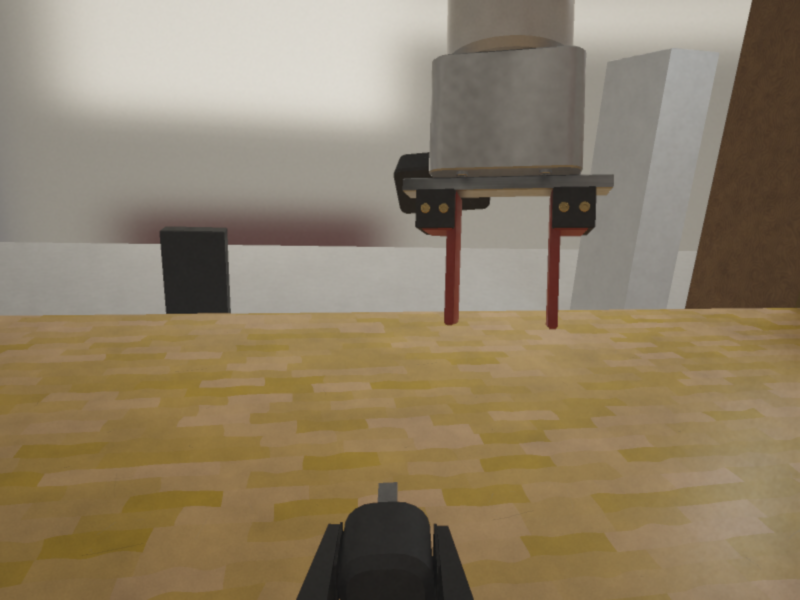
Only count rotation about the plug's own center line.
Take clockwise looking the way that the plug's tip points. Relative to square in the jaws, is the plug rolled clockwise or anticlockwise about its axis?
anticlockwise
